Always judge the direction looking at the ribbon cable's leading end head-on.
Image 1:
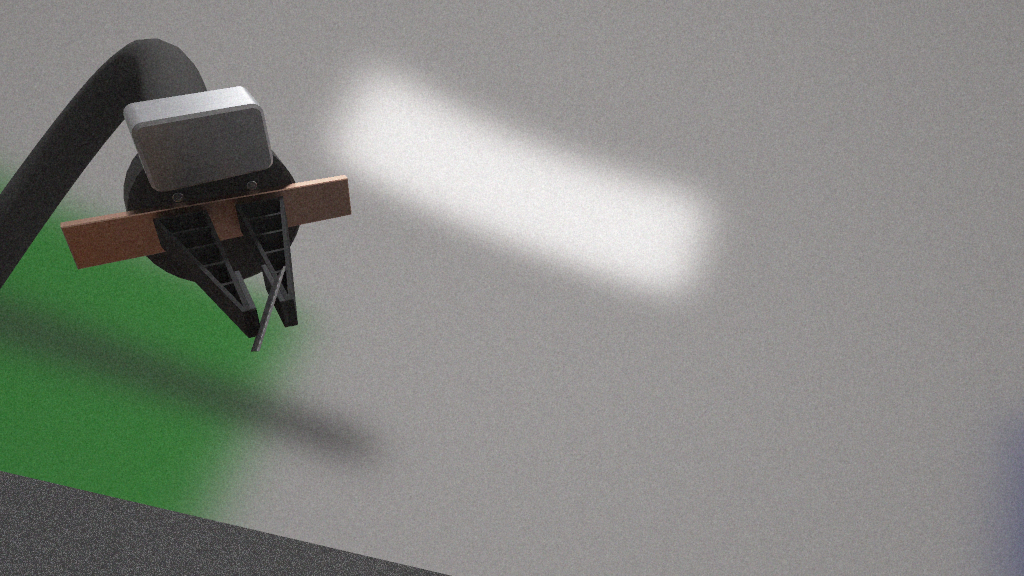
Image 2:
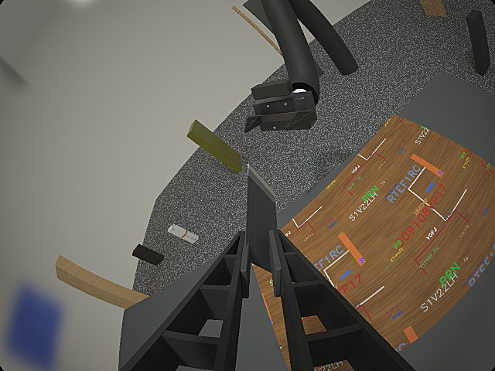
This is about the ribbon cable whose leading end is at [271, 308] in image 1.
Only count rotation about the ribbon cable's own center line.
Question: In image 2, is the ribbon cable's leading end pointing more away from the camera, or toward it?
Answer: away
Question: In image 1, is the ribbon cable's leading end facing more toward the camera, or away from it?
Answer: toward
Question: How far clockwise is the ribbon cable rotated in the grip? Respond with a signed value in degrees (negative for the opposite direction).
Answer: 32
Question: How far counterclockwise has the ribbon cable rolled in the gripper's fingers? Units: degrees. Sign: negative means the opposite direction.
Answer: -32
